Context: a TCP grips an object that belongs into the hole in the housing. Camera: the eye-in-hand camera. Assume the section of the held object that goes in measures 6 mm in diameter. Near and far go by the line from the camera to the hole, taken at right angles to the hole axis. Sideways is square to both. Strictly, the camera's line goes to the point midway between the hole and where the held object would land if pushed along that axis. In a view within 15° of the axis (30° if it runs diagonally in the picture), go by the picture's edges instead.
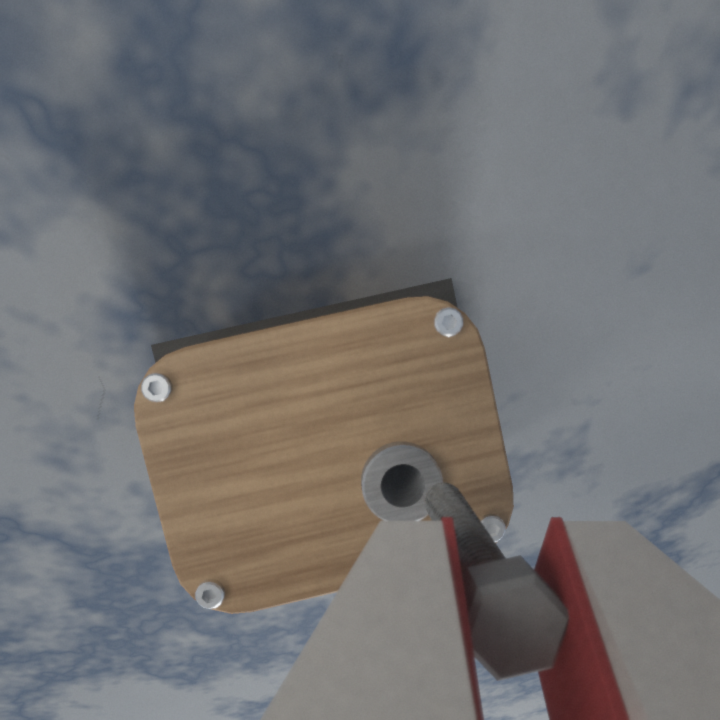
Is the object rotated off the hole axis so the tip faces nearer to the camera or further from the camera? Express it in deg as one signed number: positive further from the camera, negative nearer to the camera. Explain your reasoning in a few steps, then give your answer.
If it were straight, the object would be seen about 21° from end-on
It's seen about 21° from end-on
Its back end leans 21 - 21 = 0°
=> 0
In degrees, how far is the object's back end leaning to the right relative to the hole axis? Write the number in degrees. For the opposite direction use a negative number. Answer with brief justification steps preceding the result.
Tip at [442, 500]
30 mm back along its center line: [497, 595]
If it were straight, that would be at [497, 595]
The difference has a component of 0.0 px to the right
At about 9.7 px/mm, that's 0.0 / 9.7 = 0.0 mm
Its back end leans asin(0.0 / 30) = 0° that way
=> 0
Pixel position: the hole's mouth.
[402, 485]
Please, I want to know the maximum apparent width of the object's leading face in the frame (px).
37 px
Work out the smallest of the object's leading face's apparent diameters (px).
36 px
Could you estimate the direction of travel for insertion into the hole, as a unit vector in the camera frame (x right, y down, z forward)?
[-0.04, -0.09, 1.00]
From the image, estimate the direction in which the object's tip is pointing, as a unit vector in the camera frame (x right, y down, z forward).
[-0.04, -0.09, 1.00]
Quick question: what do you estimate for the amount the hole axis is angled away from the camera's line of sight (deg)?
18 degrees
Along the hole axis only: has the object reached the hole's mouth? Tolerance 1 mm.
no
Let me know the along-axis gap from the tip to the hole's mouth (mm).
8.0 mm
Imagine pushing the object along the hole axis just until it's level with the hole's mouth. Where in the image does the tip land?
[434, 484]
